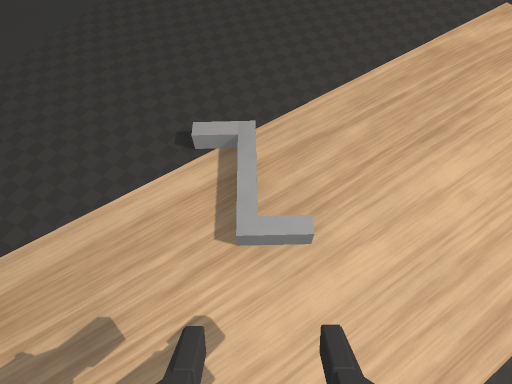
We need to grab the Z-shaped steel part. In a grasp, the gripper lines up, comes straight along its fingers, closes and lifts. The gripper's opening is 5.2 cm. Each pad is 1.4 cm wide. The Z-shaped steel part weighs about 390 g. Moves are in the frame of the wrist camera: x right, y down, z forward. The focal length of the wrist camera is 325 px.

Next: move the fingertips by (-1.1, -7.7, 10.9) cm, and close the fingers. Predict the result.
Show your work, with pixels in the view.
Open fingertips: (212, 180) and (278, 178)
Their height above the table: 1.1 cm
Way in: clear.
The fingers overlap it by 1.9 cm from their tips.
Width at the pads: 1.4 cm
Once gripped, the pads press on it head-on.
Weight: about 390 g
Center of mass: (247, 178)
The pads can hold that.
Answer: It's held firmly, and lifts cleanly.
